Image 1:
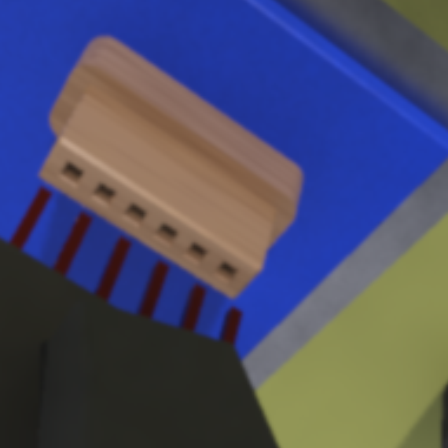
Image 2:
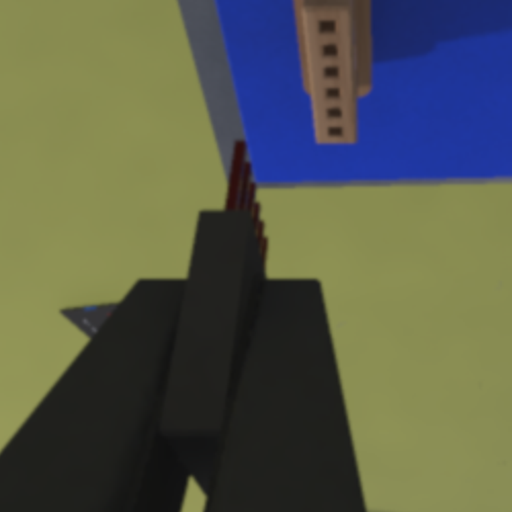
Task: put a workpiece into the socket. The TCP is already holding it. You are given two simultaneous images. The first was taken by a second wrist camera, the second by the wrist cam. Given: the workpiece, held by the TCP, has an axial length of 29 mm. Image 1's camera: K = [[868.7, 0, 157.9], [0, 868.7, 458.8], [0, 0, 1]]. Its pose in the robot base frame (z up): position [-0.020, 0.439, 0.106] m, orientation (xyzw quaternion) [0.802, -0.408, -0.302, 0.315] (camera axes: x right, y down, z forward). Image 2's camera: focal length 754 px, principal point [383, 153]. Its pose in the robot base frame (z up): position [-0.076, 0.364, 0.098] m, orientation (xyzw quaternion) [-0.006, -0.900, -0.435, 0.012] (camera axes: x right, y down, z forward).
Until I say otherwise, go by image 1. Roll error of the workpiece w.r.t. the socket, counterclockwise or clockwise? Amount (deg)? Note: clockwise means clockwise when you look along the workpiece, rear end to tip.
0°
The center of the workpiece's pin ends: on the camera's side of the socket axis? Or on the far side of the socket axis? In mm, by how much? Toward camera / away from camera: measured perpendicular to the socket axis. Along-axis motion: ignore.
camera's side, 8.3 mm
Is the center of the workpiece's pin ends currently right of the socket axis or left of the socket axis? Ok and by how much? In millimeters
right, 0.3 mm
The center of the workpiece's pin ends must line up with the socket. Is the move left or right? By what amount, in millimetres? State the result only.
left, 0.3 mm
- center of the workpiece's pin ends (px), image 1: [142, 255]
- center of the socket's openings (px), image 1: [151, 224]
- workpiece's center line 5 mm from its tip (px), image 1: [127, 294]
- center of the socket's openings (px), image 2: [332, 83]
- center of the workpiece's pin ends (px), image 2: [253, 195]
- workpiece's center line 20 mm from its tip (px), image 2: [229, 378]
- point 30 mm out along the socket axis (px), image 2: [327, 320]
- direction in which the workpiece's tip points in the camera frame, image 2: [0.00, -0.78, 0.62]
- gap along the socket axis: 14.7 mm
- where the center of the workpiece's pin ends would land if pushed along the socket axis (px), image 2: [263, 93]
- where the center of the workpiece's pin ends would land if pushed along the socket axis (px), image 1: [182, 154]
